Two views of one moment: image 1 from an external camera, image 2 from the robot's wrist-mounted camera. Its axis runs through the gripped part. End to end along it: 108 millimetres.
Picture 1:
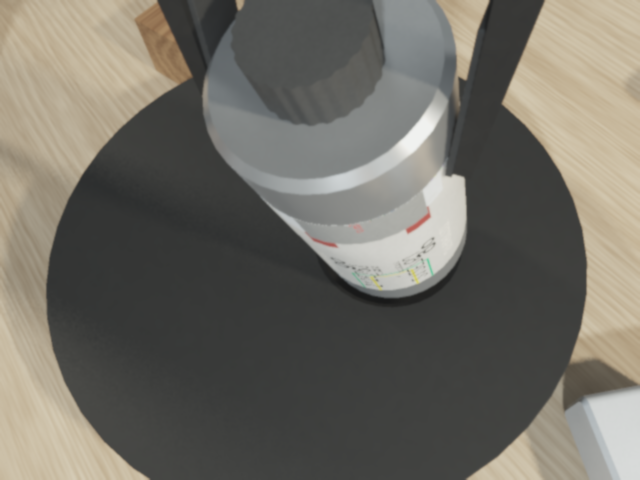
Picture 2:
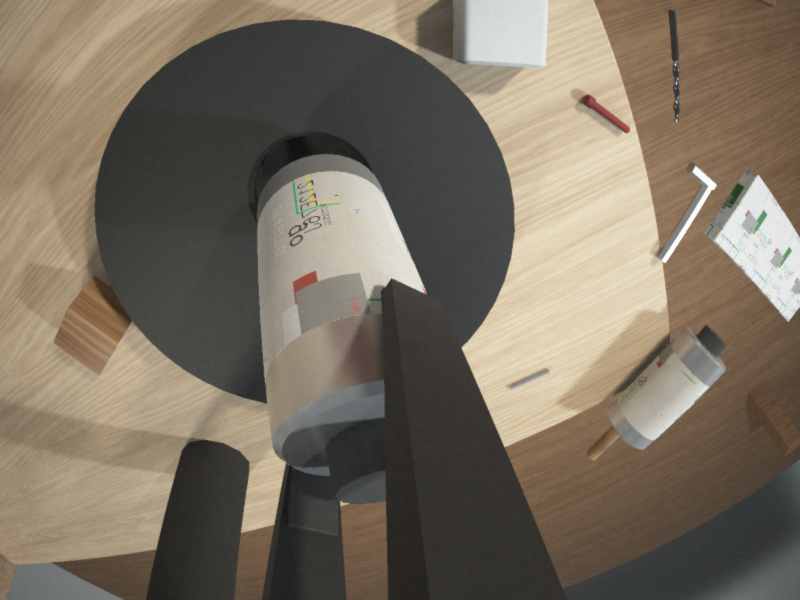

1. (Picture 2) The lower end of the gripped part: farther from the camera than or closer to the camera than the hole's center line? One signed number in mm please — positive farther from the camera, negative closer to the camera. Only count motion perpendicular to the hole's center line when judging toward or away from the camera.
-2
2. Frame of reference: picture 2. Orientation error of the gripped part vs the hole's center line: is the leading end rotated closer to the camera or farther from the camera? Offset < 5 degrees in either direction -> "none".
closer
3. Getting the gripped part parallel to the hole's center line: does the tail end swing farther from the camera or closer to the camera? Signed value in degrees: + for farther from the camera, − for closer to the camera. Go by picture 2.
-10.1
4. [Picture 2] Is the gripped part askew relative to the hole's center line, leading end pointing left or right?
left
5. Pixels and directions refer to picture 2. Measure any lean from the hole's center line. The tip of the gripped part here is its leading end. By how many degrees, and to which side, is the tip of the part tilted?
13.4° to the left
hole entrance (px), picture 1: [387, 239]
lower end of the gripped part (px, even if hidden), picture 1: [393, 229]
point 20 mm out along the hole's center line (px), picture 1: [390, 210]
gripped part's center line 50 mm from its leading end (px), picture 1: [366, 169]
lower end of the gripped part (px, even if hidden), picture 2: [320, 208]
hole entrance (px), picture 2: [311, 195]
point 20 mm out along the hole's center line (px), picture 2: [306, 213]
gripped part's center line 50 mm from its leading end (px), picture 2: [341, 301]
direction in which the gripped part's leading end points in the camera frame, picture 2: [-0.26, -0.72, 0.64]
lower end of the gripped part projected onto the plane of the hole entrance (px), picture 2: [323, 194]
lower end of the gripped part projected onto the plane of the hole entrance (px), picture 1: [391, 251]
